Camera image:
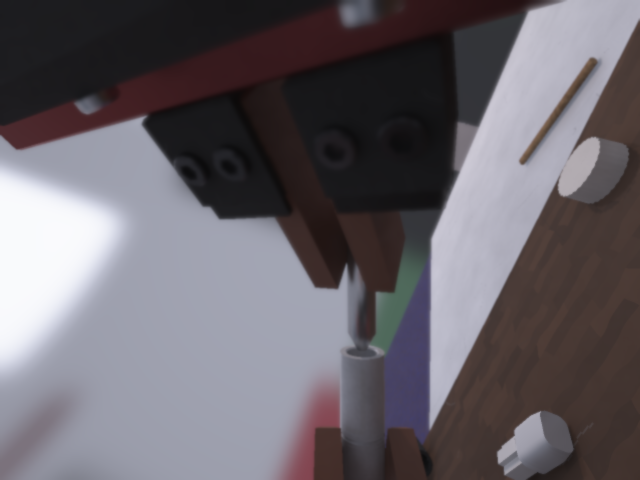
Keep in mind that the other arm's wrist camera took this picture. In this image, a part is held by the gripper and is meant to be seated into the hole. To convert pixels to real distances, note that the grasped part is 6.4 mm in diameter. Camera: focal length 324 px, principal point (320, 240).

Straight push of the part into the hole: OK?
Yes. It's lined up and straight, so push it straight in.
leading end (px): (361, 349)
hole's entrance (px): (362, 351)
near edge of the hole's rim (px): (362, 356)
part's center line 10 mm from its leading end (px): (361, 303)
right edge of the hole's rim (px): (377, 352)
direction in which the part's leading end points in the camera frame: [0.00, 1.00, -0.01]
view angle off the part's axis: 72°
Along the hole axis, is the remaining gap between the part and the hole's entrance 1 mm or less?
yes
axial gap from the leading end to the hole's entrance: 0.5 mm
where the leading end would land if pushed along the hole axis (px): (361, 351)
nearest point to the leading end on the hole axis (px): (362, 349)
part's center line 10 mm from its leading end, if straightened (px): (361, 303)
